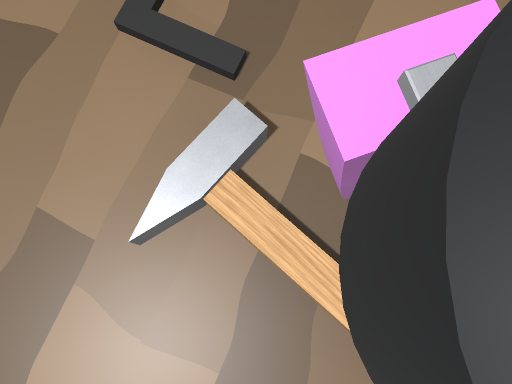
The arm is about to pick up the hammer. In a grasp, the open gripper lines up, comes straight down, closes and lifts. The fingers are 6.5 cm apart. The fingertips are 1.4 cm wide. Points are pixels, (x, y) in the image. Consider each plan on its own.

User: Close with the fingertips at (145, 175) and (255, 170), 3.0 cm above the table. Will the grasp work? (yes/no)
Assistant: no

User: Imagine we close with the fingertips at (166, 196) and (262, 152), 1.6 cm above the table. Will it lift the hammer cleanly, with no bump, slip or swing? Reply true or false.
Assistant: false
